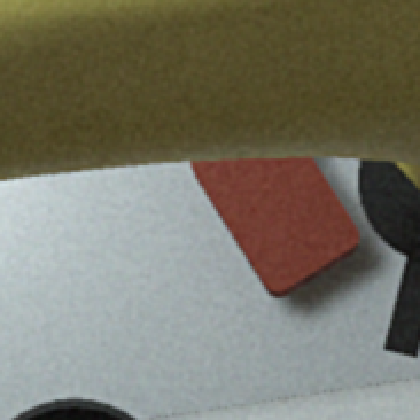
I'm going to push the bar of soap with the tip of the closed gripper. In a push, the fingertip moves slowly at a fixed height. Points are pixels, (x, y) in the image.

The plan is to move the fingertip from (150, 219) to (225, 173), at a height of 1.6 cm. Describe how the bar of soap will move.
It slides, and turns clockwise by about 20° (seen from above).
